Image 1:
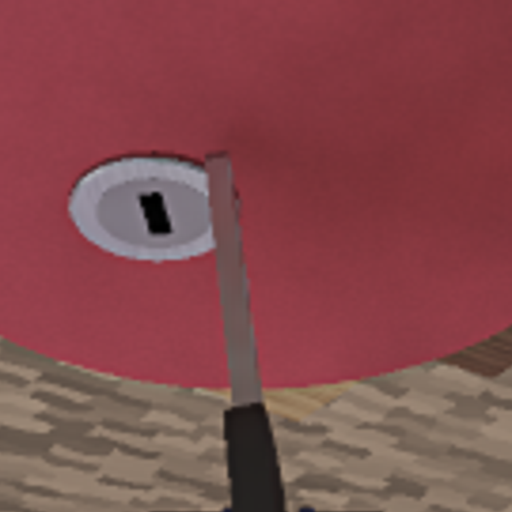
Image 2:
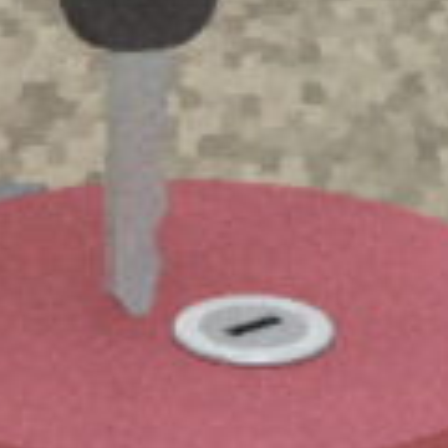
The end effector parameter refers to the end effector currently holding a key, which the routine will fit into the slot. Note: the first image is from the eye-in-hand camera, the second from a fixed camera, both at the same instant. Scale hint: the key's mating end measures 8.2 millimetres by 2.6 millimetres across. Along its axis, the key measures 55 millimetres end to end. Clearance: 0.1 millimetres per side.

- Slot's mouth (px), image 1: [155, 214]
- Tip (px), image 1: [218, 157]
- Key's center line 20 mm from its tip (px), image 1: [237, 308]
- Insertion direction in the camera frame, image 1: [-0.10, -0.74, 0.67]
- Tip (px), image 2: [135, 312]
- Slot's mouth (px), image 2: [253, 326]
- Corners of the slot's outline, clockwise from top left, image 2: [220, 330], [271, 314], [286, 322], [234, 338]
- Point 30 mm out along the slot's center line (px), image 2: [260, 99]
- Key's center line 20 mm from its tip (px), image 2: [138, 156]
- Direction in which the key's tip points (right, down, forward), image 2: [-0.01, 0.95, 0.32]
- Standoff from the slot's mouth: 1.7 mm
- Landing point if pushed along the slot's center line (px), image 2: [135, 324]
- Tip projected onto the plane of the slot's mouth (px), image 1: [218, 146]

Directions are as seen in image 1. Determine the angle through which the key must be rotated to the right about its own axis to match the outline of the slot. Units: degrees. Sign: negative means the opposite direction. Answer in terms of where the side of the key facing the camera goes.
0

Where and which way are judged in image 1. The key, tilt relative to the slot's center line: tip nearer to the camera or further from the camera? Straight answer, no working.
Nearer

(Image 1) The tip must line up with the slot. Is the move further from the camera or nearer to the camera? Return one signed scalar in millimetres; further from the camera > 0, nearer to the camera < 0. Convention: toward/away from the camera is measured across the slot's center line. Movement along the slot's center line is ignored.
13.5

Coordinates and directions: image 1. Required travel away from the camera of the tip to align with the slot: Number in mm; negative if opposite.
13.5

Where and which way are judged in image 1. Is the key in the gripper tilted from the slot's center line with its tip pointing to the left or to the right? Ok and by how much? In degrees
8° left

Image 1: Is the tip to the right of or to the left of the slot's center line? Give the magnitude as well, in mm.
6.9 mm right

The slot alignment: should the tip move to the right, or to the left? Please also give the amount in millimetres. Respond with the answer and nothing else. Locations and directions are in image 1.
6.9 mm left

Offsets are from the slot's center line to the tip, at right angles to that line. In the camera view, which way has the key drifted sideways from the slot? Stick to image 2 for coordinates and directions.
To the left

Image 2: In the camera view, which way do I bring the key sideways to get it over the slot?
To the right
